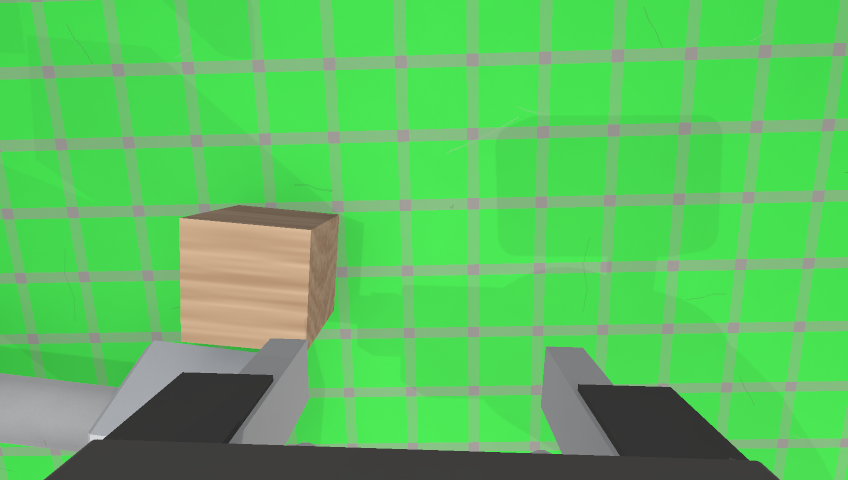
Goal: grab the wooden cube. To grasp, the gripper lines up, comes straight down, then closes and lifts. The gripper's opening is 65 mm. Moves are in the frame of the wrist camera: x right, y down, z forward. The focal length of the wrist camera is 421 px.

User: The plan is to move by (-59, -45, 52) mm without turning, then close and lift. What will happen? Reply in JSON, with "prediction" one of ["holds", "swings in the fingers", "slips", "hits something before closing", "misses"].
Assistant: {"prediction": "holds"}

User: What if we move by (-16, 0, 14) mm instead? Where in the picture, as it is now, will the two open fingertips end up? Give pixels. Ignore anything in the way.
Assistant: (271, 353) and (479, 359)

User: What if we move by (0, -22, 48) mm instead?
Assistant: (342, 274) and (507, 278)

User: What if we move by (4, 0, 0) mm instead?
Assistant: (322, 366) and (553, 373)
